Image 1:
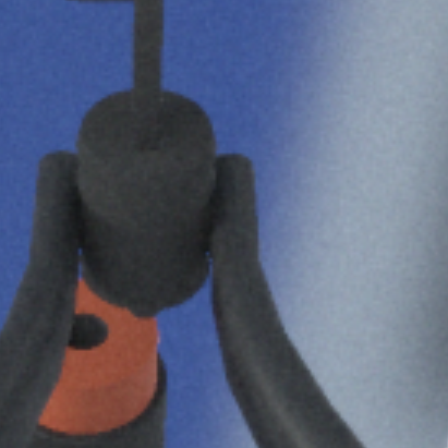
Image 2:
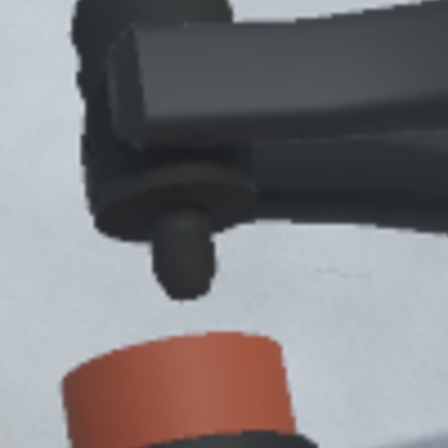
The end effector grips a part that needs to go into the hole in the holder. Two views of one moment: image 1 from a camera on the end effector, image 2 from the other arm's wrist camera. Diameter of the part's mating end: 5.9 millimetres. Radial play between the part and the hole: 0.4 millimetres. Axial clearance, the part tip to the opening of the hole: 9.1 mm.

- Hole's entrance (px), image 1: (83, 331)
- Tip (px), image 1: (144, 308)
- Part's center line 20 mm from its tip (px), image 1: (145, 188)
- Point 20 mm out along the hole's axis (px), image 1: (81, 216)
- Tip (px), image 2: (188, 294)
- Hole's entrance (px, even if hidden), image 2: (171, 369)
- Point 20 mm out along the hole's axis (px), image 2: (134, 153)
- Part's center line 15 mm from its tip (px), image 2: (167, 141)
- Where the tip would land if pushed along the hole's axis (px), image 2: (205, 389)
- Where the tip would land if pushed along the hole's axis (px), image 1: (142, 358)
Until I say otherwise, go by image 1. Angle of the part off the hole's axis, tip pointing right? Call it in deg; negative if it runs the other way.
1
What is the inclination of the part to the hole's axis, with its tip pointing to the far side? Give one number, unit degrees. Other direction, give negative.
2
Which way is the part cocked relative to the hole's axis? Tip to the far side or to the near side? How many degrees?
2° to the far side
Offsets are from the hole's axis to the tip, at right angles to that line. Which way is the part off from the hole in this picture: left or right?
right
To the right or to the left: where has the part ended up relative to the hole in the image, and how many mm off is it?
To the right, 7.7 mm
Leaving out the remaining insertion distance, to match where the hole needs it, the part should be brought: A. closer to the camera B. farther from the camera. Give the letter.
B
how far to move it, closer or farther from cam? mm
farther, 4.7 mm
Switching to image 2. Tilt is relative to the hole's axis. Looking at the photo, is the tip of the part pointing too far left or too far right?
It's pointing too far left.
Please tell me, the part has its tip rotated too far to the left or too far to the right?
Too far to the left.
